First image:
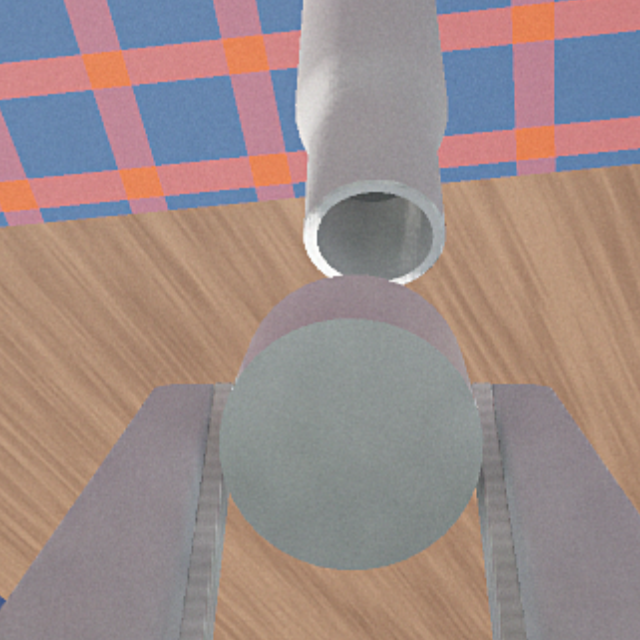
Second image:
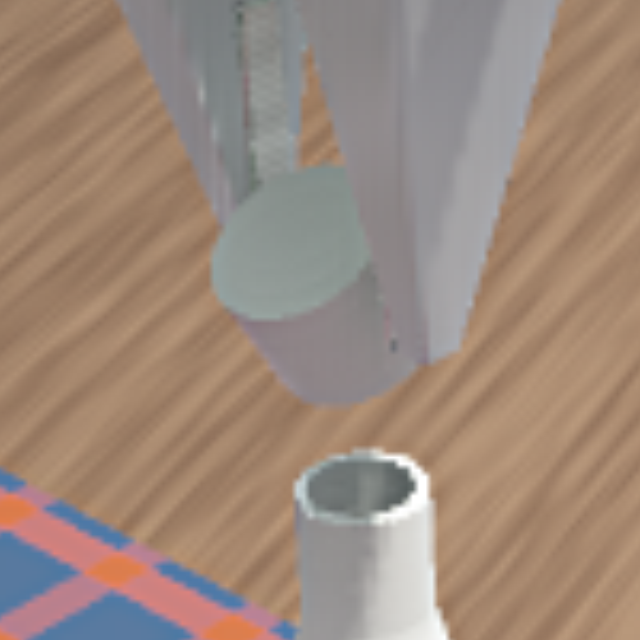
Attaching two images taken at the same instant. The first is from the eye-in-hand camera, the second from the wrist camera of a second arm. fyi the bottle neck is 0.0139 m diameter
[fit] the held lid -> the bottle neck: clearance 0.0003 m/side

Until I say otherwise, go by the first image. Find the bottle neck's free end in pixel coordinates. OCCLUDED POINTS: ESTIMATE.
[374, 238]
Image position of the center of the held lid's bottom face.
[354, 382]
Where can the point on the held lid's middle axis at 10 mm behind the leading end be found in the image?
[352, 423]
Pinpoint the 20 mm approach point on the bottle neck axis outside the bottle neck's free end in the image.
[378, 392]
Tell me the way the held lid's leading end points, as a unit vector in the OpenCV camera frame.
[0.02, -0.18, 0.98]
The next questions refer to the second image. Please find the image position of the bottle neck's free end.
[361, 486]
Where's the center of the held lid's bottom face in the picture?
[361, 330]
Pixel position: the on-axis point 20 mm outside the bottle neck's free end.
[351, 315]
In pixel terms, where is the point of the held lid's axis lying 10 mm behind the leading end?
[318, 270]
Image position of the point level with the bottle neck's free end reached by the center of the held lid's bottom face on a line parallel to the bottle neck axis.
[371, 495]
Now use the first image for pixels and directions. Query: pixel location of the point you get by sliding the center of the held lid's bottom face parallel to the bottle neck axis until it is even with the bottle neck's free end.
[354, 235]
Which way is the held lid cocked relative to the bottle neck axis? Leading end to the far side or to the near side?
Far side
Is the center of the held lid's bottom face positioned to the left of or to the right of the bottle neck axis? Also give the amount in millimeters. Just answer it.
Left, 2.0 mm
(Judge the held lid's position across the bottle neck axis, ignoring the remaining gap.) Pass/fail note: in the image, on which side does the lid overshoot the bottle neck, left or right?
Left
